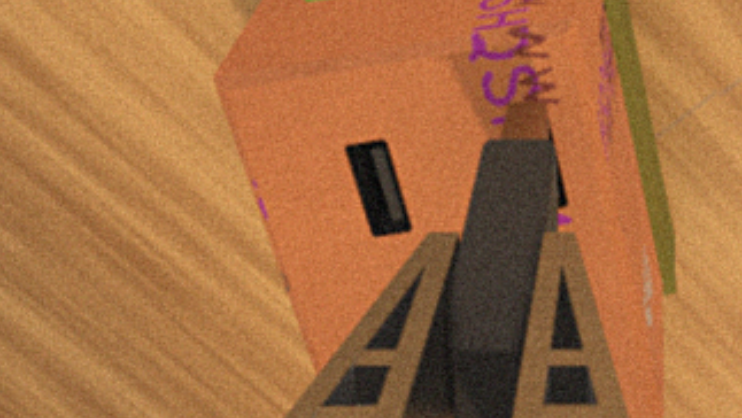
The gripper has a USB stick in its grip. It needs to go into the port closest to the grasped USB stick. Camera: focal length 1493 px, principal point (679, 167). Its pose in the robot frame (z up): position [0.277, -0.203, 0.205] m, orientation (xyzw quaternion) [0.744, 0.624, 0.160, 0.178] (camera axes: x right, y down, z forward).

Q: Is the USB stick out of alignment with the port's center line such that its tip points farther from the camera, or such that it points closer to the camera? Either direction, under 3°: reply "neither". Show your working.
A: If it were straight, the USB stick would be seen about 27° from end-on
It's seen about 26° from end-on
Its back end leans 27 - 26 = 1° closer to the camera, so its tip points farther from the camera
So: neither
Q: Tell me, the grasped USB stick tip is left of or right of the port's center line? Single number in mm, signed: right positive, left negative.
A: -1.1
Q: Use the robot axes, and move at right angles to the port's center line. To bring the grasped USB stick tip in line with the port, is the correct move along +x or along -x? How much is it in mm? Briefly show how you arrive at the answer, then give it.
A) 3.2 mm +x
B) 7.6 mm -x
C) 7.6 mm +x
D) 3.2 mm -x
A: Move right ≈ 1.1 mm, along [0.35, 0.94, 0.00]
Move farther from the camera ≈ 3.0 mm, along [0.94, -0.35, 0.00]
x: 1.1 × 0.35 + 3.0 × 0.94 = 3.2 mm
So: A
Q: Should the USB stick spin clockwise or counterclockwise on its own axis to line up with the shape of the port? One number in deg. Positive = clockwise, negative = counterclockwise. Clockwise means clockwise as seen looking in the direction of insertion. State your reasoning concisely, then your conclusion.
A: Across its tip, its midline runs from (509, 149) to (549, 149)
Matched to the port, that would run from (509, 152) to (548, 146)
So it's rolled about 11° clockwise
So: -11
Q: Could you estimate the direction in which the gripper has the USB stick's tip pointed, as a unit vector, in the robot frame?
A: [0.03, -0.01, -1.00]
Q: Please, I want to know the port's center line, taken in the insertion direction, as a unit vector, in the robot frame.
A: [0.00, 0.00, -1.00]
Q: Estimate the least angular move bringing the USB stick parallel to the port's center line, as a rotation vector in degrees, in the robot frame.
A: [1, 1, 0]
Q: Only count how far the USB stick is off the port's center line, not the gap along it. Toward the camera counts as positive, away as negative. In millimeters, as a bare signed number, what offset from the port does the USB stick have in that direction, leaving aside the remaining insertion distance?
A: 3.0
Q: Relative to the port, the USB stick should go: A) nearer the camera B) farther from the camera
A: B
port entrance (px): (537, 163)
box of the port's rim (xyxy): [503, 111, 569, 213]
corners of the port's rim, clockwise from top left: (503, 119), (547, 111), (569, 207), (527, 213)
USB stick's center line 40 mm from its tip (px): (497, 341)
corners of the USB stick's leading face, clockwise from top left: (507, 100), (547, 101), (550, 196), (511, 196)
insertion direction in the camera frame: [-0.02, -0.46, 0.89]
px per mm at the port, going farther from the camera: 7.6
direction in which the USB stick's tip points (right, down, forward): [-0.02, -0.44, 0.90]
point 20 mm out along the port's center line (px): (523, 252)
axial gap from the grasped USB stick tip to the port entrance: 2.5 mm
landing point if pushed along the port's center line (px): (531, 139)
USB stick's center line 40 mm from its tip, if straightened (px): (496, 351)
